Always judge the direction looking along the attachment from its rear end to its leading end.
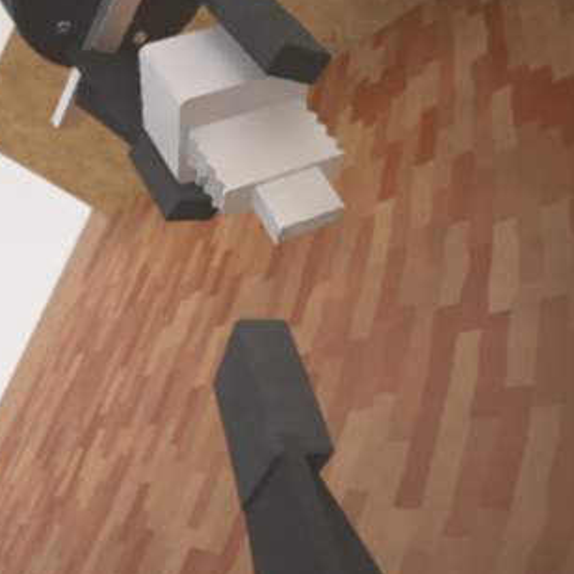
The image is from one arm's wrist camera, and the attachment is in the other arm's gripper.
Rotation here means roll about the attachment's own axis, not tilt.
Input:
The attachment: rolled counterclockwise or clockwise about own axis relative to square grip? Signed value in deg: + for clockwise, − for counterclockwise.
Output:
28
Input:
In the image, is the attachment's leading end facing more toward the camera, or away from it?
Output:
Toward
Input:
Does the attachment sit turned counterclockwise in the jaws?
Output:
No
